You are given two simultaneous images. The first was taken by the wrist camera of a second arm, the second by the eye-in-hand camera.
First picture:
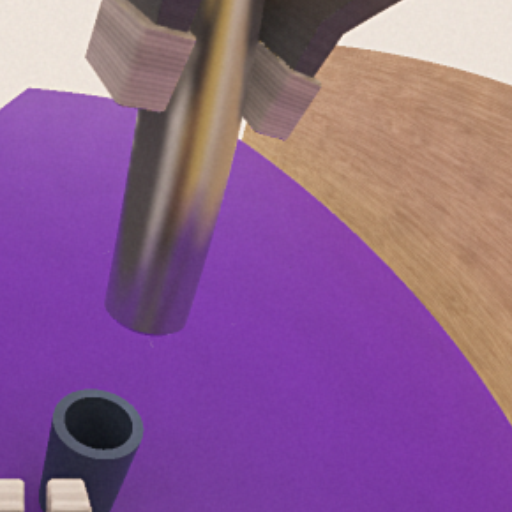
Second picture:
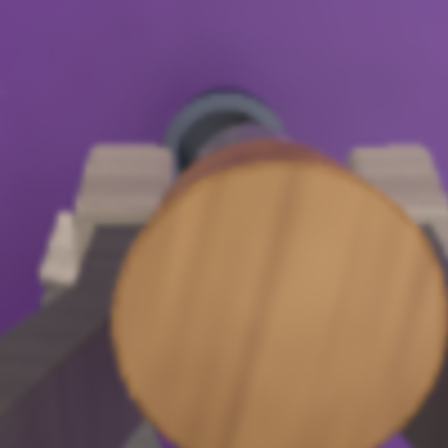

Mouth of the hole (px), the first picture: x=98, y=422
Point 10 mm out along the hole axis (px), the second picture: x=226, y=163
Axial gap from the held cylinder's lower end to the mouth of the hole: 38.6 mm
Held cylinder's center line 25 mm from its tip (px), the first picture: x=167, y=220
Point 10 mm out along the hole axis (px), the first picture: x=105, y=398

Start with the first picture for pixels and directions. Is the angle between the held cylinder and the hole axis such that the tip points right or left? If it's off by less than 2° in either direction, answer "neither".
neither
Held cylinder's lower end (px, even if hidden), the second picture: x=250, y=182
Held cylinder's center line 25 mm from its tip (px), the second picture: x=254, y=198
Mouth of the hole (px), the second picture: x=226, y=157
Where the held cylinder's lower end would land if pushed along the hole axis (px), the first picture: x=112, y=420
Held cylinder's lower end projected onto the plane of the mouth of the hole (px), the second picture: x=246, y=159

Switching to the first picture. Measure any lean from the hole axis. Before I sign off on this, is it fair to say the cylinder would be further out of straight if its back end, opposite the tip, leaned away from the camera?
Yes
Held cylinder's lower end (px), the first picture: x=144, y=315
